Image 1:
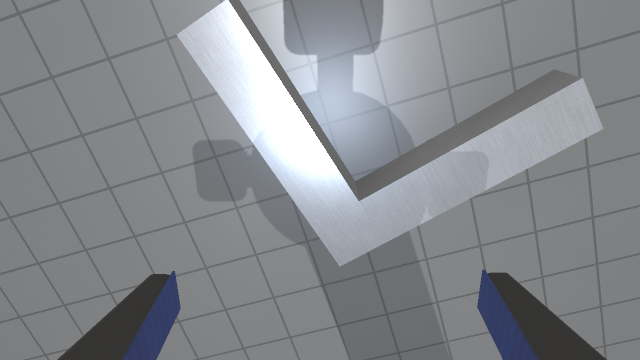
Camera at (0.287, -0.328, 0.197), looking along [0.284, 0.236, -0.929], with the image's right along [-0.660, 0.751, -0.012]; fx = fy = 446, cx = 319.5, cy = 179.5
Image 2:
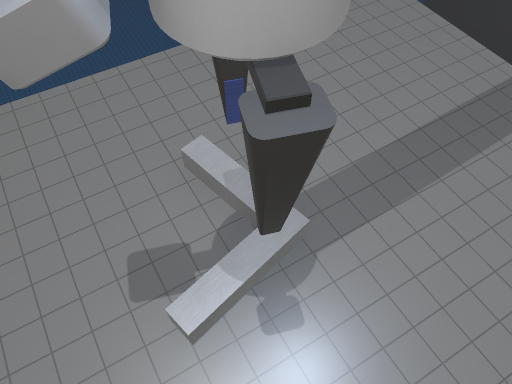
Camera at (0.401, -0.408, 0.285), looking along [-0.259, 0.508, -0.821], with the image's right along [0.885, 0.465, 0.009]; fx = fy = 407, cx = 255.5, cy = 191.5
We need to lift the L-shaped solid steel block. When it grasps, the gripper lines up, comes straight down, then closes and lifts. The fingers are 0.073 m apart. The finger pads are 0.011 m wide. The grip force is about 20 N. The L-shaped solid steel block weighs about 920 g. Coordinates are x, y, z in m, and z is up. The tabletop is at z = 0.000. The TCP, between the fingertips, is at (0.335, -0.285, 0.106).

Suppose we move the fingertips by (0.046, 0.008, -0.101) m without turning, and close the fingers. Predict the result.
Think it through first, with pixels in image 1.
Open fingertips: (201, 234) and (351, 233)
Their height above the table: 0.005 m
Way in: a finger hits the L-shaped solid steel block at (354, 242).
Answer: A finger hits the L-shaped solid steel block on the way in.
